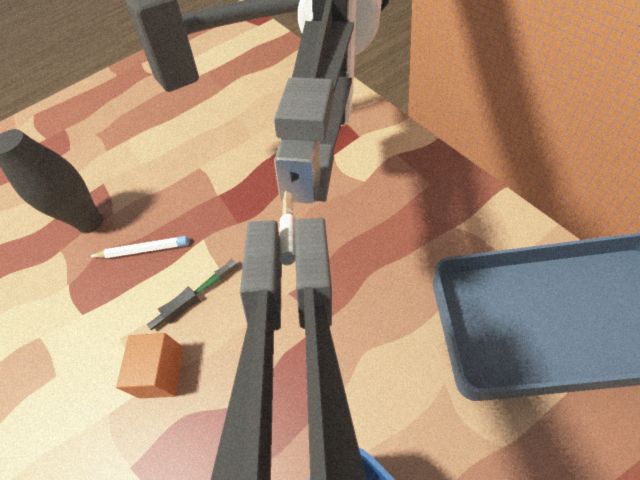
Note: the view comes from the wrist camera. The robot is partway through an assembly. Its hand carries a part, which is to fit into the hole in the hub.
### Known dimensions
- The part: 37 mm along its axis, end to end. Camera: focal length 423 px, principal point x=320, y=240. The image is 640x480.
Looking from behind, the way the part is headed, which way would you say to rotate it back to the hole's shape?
Counterclockwise.
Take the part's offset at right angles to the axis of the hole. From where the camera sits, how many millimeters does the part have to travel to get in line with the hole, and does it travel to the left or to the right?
1 mm, to the right
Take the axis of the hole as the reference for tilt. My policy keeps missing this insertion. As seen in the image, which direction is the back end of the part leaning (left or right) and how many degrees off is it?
Right, 9 degrees
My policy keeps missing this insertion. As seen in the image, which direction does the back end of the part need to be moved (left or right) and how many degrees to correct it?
Left, 9 degrees
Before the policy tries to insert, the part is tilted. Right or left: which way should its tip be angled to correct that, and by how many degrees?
Right, 9 degrees
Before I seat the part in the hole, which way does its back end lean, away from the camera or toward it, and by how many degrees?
Toward the camera, by 10 degrees.
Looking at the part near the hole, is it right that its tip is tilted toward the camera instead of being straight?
No
